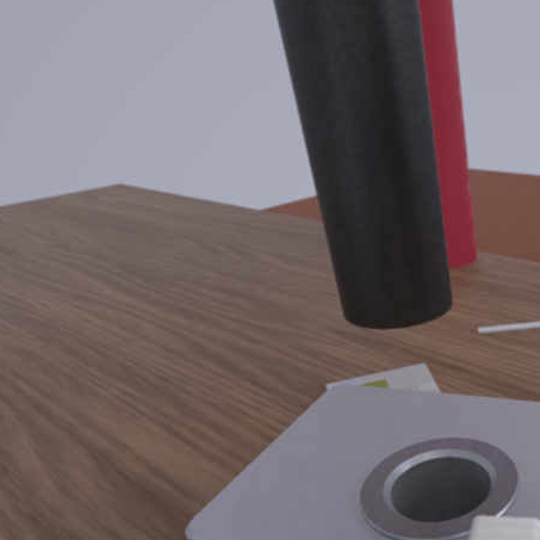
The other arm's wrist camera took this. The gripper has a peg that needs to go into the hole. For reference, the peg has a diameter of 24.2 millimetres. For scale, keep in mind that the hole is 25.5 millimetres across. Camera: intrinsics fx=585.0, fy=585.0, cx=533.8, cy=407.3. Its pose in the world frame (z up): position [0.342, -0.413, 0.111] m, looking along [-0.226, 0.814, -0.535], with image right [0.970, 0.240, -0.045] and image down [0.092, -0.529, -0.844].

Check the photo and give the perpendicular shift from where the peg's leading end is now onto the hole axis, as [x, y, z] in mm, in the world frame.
[6.6, -7.0, 0.0]
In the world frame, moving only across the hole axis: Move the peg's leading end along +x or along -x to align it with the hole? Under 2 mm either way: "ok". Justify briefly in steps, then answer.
Move right ≈ 2.5 mm, along [0.88, 0.47, 0.00]
Move farther from the camera ≈ -9.3 mm, along [-0.47, 0.88, 0.00]
x: 2.5 × 0.88 + -9.3 × -0.47 = 6.6 mm
Answer: +x
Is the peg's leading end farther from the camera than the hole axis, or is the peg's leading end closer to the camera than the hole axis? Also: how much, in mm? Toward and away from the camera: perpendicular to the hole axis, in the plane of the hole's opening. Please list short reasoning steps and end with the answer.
Tip at [398, 306], hole at [440, 482]
Gap along the axis ≈ 44.1 mm
Pushed straight in, it lands at [426, 462]
Its miss has a component of 22.0 px farther from the camera
Scale that way ≈ 2.36 px/mm
Offset = 22.0 / 2.36 = 9.3 mm
Answer: Farther, 9.3 mm
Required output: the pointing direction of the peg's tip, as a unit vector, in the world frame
[-0.01, 0.00, -1.00]
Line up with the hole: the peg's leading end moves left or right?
Right
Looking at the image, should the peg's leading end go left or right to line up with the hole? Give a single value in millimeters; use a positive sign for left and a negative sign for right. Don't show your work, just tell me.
-2.5
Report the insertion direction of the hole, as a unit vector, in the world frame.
[0.00, 0.00, -1.00]
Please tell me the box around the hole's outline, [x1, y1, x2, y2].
[389, 452, 490, 517]
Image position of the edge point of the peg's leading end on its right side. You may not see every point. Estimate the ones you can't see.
[452, 299]
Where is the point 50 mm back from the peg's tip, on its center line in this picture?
[354, 44]
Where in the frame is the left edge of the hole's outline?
[389, 492]
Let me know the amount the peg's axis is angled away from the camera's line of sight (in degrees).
69°
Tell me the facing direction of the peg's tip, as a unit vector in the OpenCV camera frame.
[0.03, 0.84, 0.53]
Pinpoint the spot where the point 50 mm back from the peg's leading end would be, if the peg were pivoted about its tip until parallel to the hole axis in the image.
[351, 44]
